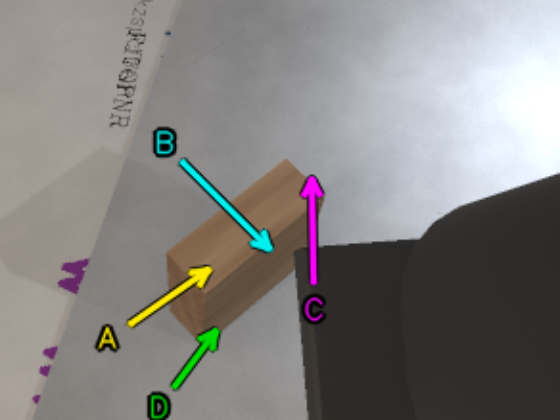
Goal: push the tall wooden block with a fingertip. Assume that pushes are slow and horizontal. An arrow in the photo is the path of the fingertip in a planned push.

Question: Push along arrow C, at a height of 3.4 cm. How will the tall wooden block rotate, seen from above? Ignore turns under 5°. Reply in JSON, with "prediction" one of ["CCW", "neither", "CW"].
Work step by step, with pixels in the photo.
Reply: The push goes from (313, 282) to (311, 179).
In the photo, it goes mostly up.
The center of mass is at (242, 257).
The push's line passes right of the center of mass.
Pushing up, right of the center of mass, turns it counterclockwise.
Answer: {"prediction": "CCW"}
